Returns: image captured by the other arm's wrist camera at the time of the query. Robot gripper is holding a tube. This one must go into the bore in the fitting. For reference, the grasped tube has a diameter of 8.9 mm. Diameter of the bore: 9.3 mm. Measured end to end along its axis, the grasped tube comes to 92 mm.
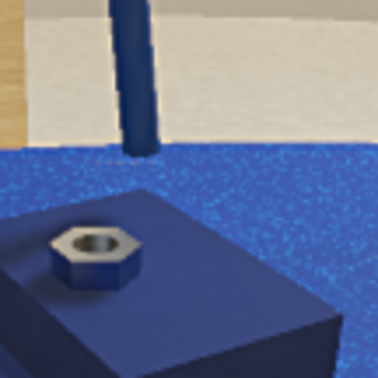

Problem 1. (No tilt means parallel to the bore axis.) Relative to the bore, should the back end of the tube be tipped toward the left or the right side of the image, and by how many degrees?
Toward the right side, 5 degrees
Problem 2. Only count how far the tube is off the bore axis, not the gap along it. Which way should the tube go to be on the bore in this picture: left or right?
left
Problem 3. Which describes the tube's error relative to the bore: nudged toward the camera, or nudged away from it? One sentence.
It's nudged away from the camera.
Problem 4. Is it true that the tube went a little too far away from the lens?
Yes
